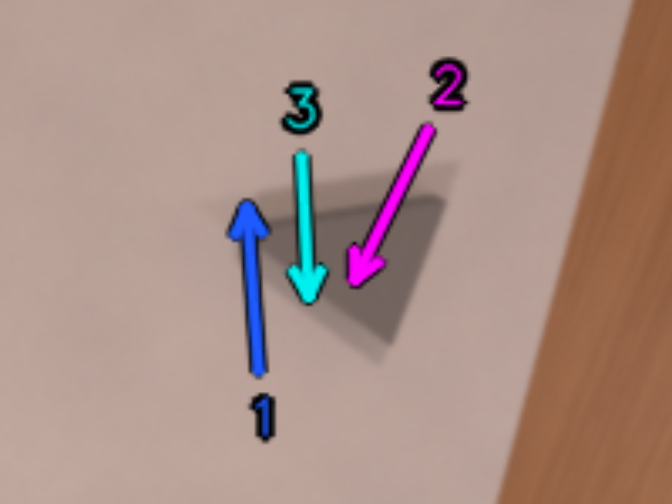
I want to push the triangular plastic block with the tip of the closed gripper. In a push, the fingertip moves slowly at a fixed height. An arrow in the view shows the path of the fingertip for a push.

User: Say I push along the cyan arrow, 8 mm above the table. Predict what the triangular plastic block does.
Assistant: It slides, and turns counterclockwise by about 50° (seen from above).
